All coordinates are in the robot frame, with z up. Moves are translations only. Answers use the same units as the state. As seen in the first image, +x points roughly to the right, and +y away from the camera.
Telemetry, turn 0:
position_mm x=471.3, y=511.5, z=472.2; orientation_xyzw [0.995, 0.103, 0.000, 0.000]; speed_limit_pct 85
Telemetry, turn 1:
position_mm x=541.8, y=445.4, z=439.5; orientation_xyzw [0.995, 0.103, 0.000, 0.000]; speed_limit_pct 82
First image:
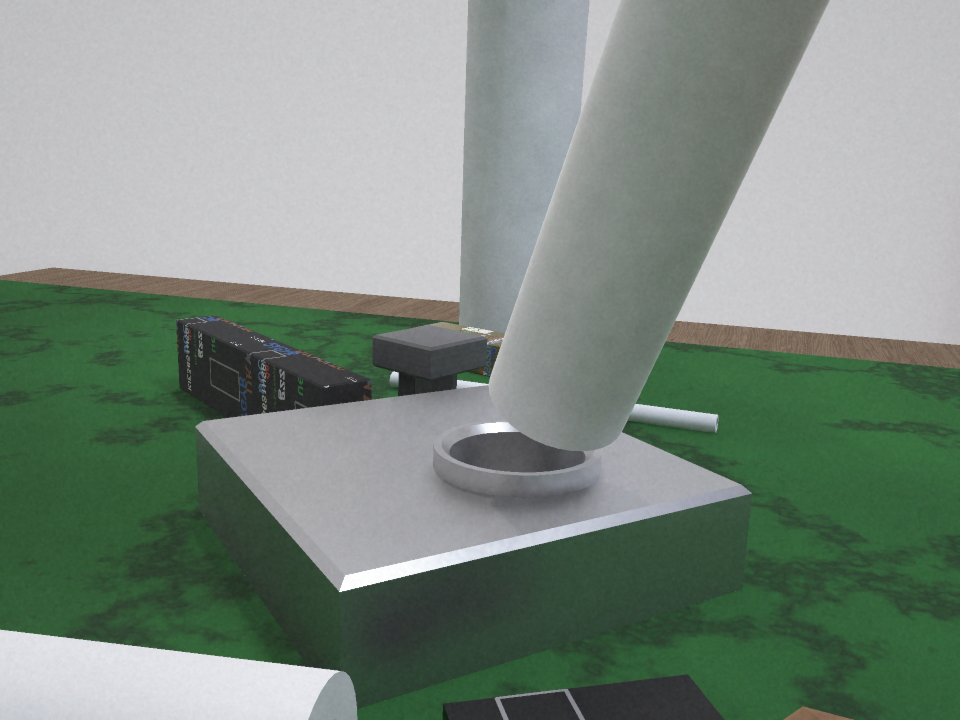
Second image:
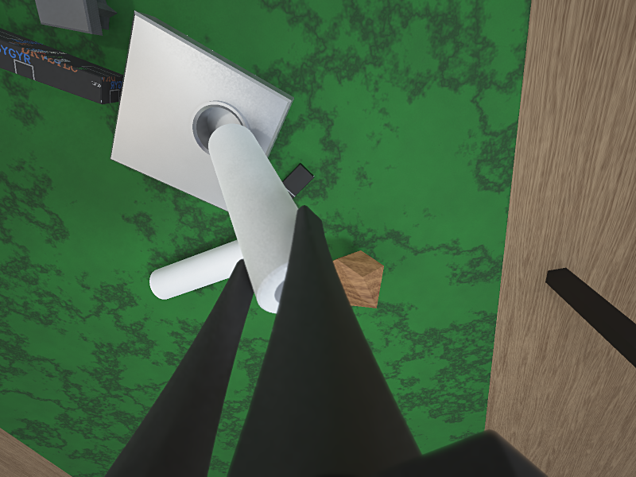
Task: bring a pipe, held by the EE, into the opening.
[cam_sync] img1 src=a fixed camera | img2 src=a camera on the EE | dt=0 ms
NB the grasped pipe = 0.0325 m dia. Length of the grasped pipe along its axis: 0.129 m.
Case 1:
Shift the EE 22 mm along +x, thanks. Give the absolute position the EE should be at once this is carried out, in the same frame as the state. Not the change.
x=563.8, y=445.4, z=439.5
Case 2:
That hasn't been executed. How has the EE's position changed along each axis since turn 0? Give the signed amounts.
x=70.5, y=-66.1, z=-32.7
